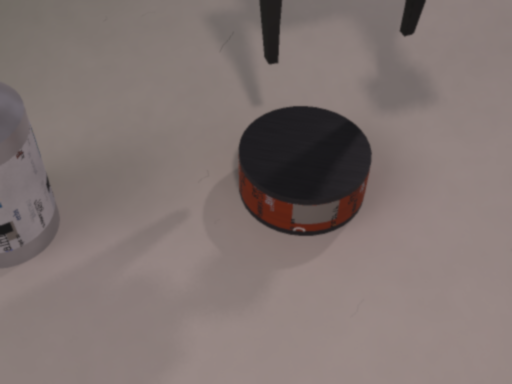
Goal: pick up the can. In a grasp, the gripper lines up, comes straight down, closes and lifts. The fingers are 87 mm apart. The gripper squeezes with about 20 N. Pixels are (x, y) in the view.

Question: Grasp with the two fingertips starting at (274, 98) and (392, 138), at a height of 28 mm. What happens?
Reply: It slips out as the fingers close.
